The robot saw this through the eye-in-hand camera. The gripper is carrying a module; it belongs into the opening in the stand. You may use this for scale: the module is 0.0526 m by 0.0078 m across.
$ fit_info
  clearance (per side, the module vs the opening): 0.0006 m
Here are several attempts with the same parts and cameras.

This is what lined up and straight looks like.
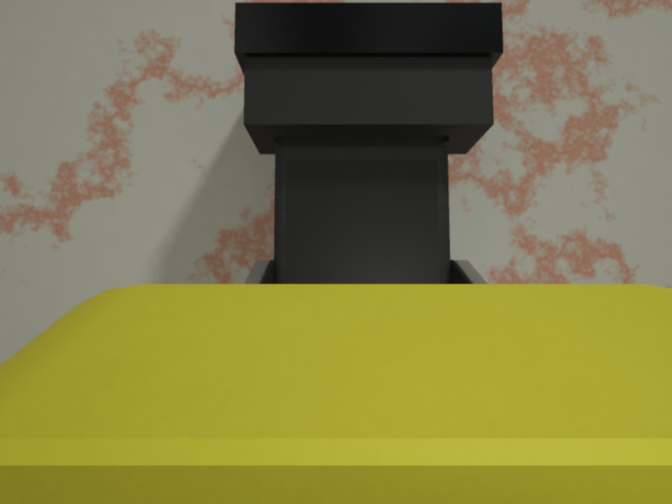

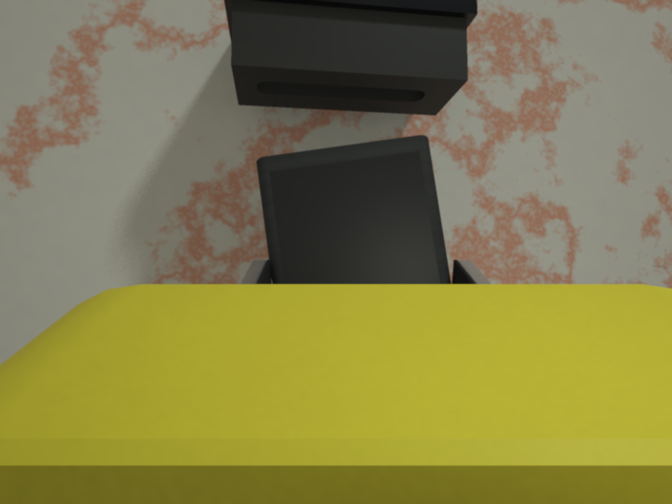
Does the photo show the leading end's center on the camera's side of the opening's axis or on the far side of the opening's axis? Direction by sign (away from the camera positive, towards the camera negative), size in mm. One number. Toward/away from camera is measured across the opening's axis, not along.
-4.4
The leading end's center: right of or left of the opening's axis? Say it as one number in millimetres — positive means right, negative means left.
-0.1
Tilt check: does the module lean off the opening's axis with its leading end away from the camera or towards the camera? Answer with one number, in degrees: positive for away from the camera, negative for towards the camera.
-1
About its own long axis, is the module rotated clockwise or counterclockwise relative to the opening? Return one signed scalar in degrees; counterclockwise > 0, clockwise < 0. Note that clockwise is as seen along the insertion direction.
+8
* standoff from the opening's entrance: 19.9 mm

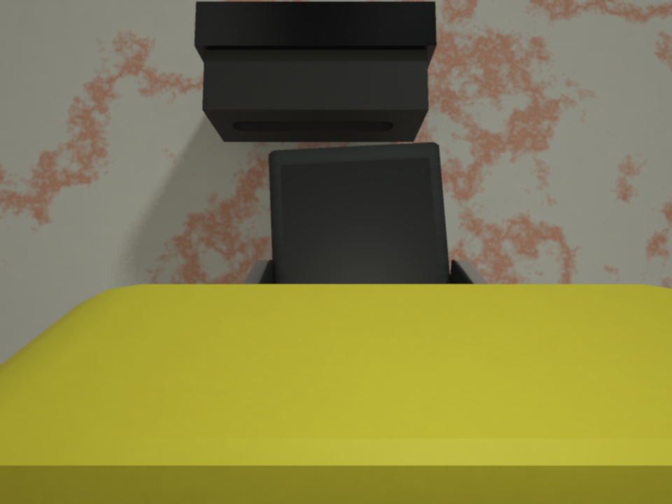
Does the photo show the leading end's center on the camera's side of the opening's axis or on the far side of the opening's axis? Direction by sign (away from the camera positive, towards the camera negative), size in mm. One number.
-11.1
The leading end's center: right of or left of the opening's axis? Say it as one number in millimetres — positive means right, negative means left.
+13.0
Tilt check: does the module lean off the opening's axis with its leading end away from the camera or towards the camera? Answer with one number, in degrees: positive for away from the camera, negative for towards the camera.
0
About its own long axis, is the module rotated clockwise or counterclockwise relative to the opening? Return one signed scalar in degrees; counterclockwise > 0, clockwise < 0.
0
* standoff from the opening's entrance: 11.9 mm

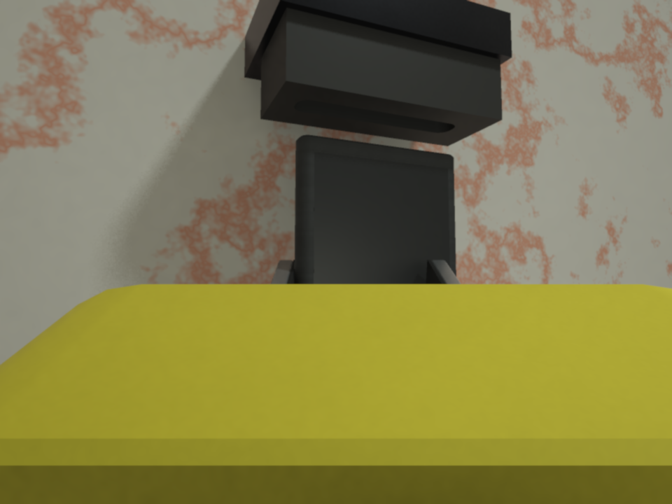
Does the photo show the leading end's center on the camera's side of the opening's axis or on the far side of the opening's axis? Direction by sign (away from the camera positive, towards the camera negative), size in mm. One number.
+0.2
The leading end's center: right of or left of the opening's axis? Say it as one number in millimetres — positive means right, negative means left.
0.0
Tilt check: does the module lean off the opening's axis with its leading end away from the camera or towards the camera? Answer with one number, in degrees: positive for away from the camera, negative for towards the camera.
0
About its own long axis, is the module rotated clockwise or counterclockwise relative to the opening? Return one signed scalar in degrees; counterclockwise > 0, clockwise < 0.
0
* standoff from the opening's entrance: 9.4 mm
